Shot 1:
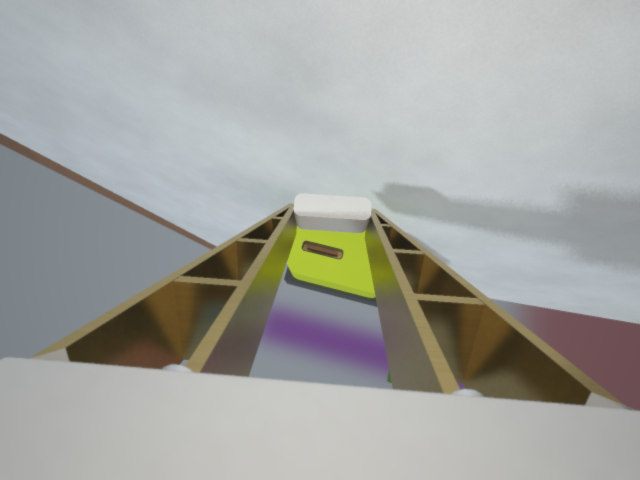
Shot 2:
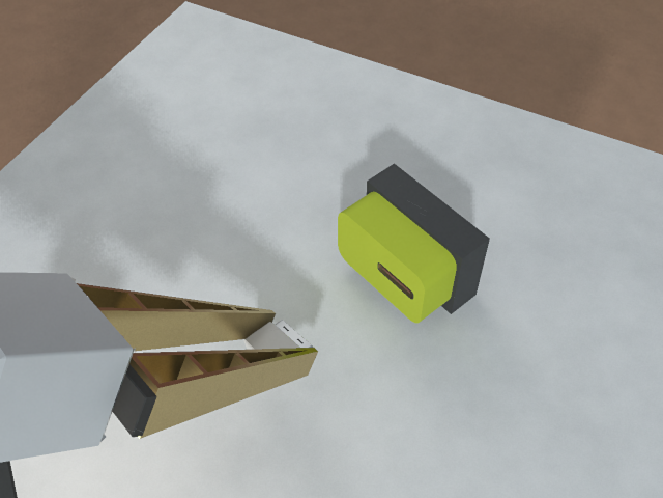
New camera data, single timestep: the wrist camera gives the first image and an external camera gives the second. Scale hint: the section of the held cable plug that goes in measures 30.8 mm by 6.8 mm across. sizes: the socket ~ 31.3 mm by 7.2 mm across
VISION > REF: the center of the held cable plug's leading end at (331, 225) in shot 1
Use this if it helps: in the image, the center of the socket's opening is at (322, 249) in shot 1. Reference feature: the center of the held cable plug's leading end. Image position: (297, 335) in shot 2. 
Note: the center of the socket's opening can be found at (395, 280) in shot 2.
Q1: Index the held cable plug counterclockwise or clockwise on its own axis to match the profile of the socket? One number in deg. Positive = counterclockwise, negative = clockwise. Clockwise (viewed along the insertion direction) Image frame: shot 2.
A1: -10
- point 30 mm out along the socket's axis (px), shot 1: (322, 238)
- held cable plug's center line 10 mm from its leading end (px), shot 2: (284, 345)
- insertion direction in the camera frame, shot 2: [0.76, -0.51, 0.40]
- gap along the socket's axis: 72.8 mm
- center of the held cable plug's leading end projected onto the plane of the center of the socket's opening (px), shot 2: (388, 270)
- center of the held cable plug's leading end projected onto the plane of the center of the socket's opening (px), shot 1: (328, 257)
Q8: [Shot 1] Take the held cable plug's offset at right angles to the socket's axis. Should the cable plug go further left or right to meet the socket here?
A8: left
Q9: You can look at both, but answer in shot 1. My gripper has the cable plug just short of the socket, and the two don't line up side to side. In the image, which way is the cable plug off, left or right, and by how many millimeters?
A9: Right, 4.9 mm
